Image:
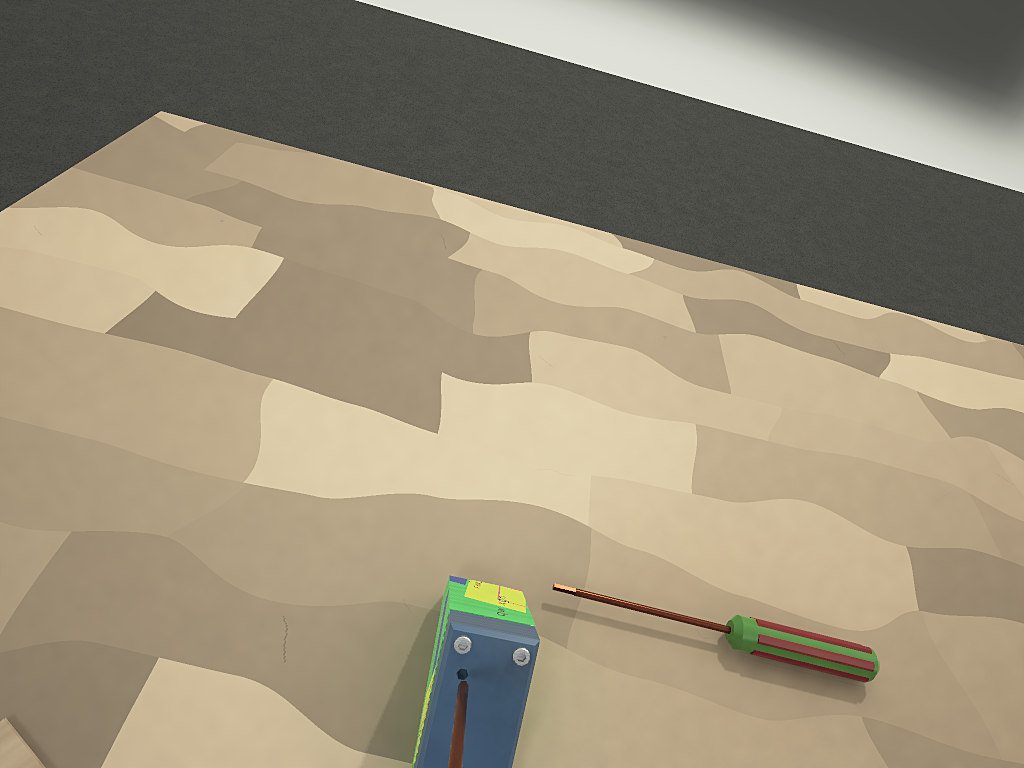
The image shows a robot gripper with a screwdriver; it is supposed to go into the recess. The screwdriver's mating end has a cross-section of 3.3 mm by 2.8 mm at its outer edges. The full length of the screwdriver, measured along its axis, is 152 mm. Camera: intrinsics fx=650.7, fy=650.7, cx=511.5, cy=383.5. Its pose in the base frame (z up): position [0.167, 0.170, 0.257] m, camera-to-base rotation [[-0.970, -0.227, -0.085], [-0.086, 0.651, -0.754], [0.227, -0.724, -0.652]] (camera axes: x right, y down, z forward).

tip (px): [463, 685]
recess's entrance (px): [462, 674]
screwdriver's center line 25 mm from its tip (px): [460, 718]
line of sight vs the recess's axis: 22.0°
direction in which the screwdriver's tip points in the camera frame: [-0.04, 0.10, 0.99]
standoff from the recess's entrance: 9.9 mm
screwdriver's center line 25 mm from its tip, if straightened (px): [465, 724]
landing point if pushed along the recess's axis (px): [462, 672]
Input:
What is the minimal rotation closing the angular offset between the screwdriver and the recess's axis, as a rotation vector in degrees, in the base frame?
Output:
[-3, -3, 3]
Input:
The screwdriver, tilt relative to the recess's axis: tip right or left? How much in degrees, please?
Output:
3.1° right
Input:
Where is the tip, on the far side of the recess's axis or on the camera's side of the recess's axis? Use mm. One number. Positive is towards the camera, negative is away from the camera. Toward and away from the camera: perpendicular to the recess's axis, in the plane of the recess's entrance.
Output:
0.5
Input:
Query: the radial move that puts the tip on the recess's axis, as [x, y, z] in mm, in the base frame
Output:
[0.0, 0.4, -0.4]
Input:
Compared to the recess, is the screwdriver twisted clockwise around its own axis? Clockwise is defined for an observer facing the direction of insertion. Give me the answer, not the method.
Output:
no
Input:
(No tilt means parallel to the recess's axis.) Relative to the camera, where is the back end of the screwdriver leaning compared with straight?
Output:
Toward the camera
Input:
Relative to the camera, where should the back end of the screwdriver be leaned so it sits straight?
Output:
Away from the camera
